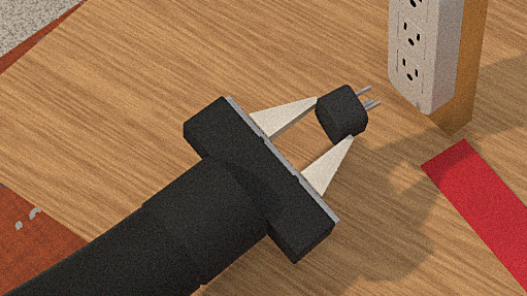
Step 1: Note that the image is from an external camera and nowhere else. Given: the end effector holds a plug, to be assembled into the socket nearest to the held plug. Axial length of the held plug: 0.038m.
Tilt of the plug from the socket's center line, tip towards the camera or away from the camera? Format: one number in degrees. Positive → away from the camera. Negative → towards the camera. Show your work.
If it were straight, the plug would be seen about 68° from end-on
It's seen about 71° from end-on
Its tail end leans 71 - 68 = 3° away from the camera, so its tip points towards the camera
Answer: -3
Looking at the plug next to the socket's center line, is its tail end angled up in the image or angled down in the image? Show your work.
Tip at (374, 97)
30 mm back along its center line: (337, 117)
If it were straight, that would be at (340, 121)
The difference has a component of 5.9 px up in the image
At about 1.48 px/mm, that's 5.9 / 1.48 = 4.0 mm
Its tail end leans asin(4.0 / 30) = 8° that way, so its tip points down in the image
Answer: Up
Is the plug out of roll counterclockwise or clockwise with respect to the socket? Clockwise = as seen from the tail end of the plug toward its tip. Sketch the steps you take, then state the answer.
Across its tip, its midline runs from (368, 89) to (379, 106)
Matched to the socket, that would run from (368, 90) to (379, 104)
So it's rolled about 15° clockwise
Answer: Clockwise
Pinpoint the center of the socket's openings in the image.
(409, 72)
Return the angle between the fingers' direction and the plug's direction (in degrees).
11°
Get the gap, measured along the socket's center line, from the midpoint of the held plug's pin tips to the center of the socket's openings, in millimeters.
33.4 mm
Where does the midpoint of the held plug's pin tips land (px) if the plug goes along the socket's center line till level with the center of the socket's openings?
(409, 71)
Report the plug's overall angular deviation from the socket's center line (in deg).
8°
